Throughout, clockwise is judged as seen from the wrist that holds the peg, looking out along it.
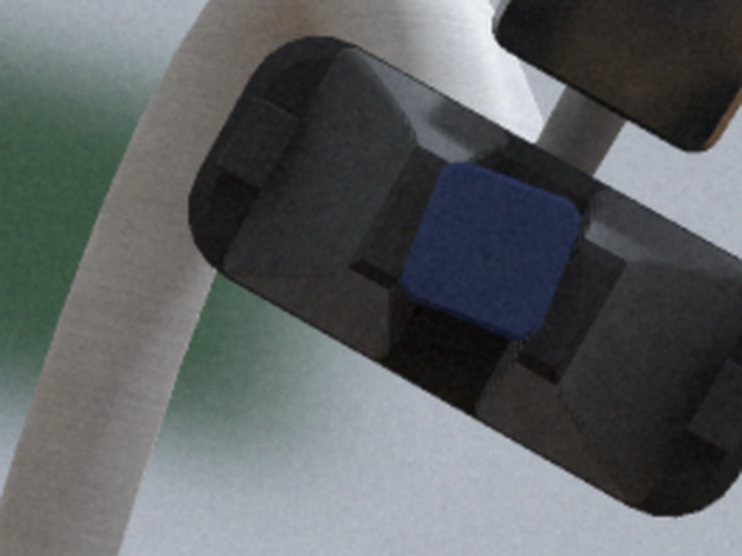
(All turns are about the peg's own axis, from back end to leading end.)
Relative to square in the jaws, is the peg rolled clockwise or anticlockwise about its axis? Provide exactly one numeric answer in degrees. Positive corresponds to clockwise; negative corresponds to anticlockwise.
8.5
